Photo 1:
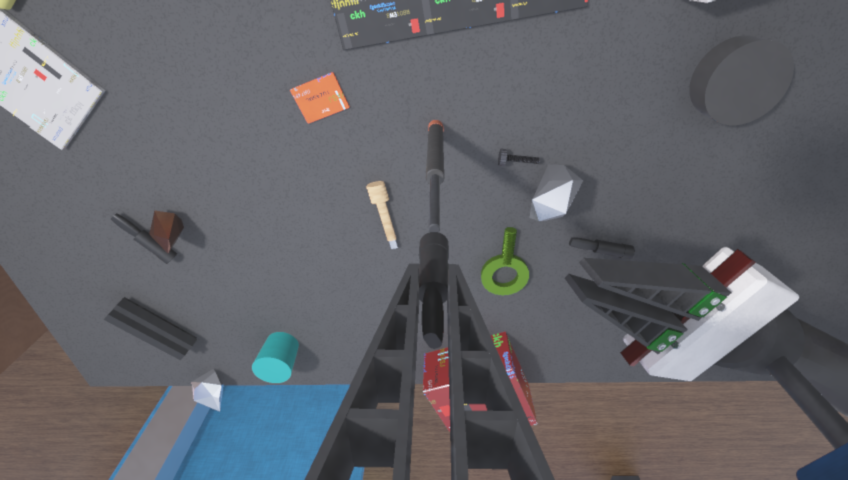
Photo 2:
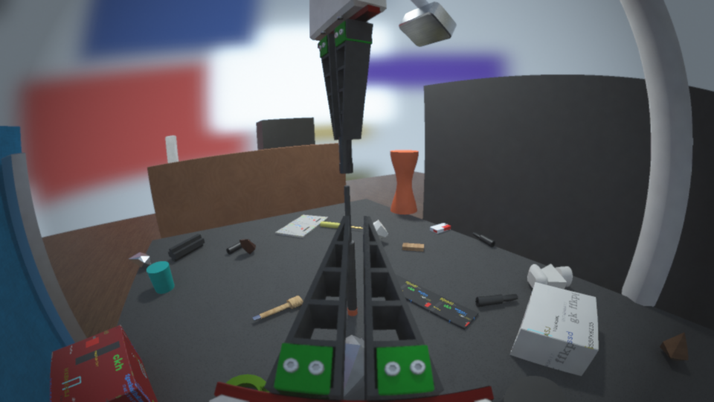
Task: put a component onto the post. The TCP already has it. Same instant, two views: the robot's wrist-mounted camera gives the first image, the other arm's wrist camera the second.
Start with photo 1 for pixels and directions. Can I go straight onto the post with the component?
Yes. It's lined up and straight, so push it straight on.
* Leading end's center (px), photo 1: (434, 243)
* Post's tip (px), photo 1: (434, 229)
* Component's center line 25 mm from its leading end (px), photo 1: (433, 283)
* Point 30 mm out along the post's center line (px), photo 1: (433, 272)
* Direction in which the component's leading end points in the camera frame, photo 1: [0.01, -0.55, 0.83]
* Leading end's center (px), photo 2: (346, 172)
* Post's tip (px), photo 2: (346, 185)
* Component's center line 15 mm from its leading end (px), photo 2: (345, 155)
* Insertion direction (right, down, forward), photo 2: [0.03, 0.96, 0.27]
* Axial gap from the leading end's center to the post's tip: 11.2 mm
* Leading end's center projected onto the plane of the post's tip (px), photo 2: (346, 185)
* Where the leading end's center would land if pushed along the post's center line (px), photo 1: (434, 229)
